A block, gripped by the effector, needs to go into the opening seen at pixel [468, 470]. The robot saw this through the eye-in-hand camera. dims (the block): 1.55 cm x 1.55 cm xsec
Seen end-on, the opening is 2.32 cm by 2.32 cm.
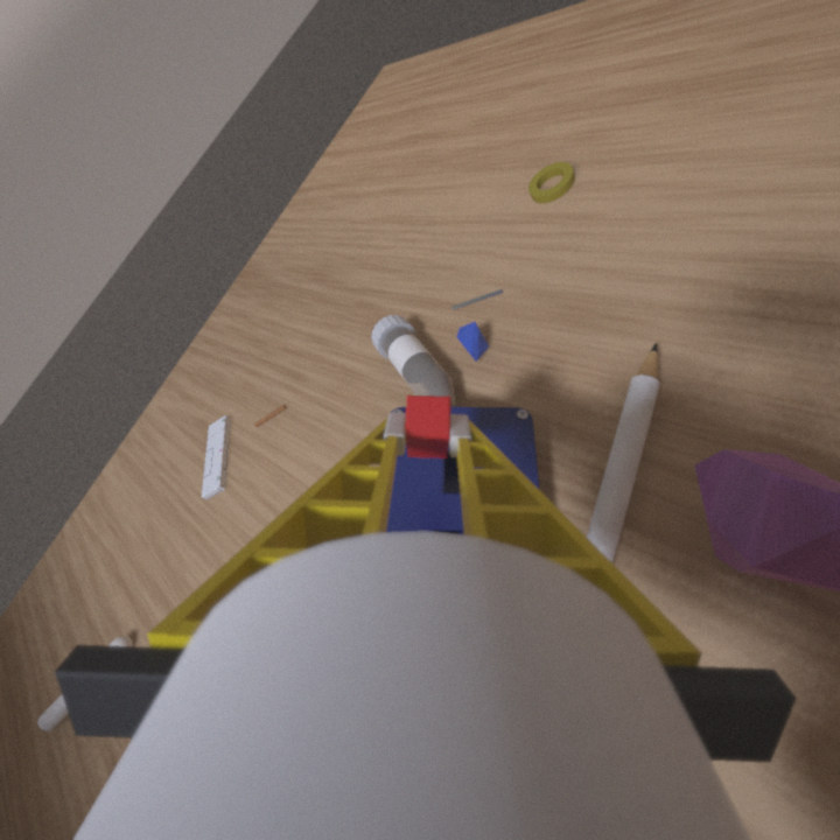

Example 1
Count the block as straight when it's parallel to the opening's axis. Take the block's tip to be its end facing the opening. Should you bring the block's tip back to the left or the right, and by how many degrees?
The right, 3°
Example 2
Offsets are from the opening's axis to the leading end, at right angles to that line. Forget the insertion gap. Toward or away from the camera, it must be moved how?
Away from the camera
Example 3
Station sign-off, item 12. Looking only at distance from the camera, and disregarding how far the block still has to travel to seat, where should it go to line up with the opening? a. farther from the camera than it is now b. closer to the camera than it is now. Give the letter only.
a
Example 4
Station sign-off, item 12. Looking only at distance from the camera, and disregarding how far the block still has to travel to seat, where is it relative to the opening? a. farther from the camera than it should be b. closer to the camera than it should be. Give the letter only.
b
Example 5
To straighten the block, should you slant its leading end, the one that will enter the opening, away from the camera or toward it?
toward
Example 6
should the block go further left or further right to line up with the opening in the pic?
further right
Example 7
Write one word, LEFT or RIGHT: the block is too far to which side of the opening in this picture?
LEFT
